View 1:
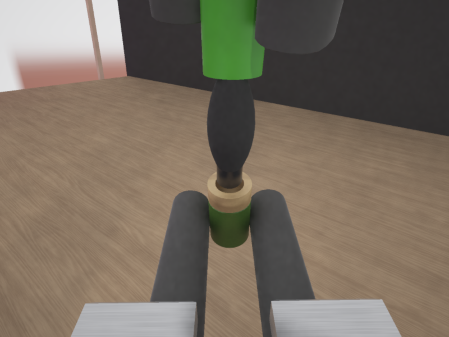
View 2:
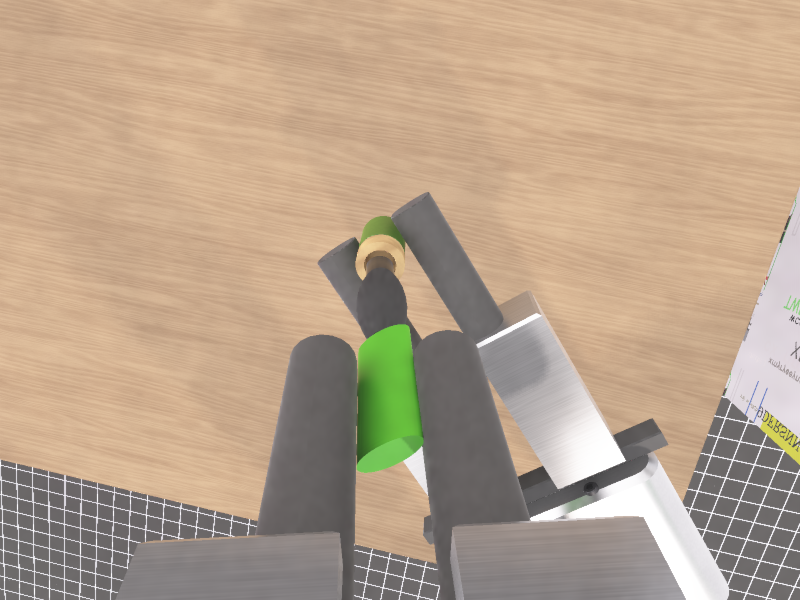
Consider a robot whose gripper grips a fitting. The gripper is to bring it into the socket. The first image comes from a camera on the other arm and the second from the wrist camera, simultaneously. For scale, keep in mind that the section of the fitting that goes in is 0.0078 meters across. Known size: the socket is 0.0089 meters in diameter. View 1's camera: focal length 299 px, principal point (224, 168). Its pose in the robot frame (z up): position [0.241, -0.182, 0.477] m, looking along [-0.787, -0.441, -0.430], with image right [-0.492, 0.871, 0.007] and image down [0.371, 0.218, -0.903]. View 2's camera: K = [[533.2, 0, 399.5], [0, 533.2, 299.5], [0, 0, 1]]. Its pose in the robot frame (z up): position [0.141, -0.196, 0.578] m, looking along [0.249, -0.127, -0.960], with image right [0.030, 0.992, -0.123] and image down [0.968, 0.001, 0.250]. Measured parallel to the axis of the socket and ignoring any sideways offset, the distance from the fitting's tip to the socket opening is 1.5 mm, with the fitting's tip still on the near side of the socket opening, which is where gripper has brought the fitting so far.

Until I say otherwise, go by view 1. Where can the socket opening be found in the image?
(229, 183)

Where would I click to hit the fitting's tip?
(229, 179)

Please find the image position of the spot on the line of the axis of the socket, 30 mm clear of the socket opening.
(229, 92)

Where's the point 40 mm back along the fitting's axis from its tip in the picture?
(233, 52)

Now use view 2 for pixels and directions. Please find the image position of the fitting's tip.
(379, 267)

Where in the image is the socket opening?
(380, 265)

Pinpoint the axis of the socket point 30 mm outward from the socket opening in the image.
(373, 315)

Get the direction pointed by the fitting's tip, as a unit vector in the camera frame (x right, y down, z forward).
[-0.06, -0.52, 0.86]

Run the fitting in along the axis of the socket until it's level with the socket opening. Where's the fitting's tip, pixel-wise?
(380, 265)

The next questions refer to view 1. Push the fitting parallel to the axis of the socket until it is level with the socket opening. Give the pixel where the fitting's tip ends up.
(229, 183)

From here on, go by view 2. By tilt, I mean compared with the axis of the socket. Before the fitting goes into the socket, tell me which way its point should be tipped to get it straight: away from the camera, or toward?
Away

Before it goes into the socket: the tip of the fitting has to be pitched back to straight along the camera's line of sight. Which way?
Away from the lens

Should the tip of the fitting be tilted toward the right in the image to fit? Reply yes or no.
yes
